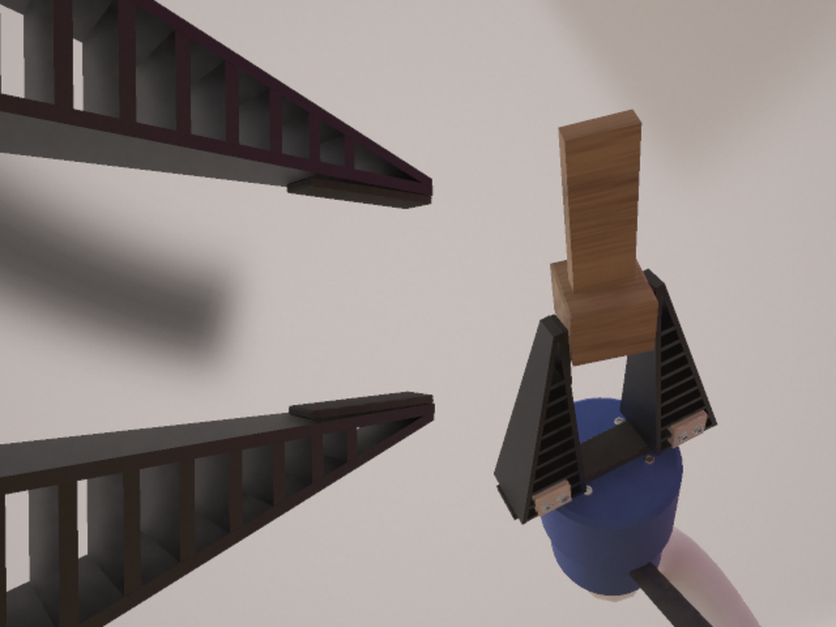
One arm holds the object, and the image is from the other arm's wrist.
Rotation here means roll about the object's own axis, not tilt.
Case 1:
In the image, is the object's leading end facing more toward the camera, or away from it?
toward
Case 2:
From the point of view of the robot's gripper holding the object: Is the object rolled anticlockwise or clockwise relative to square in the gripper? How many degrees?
anticlockwise, 17.3°
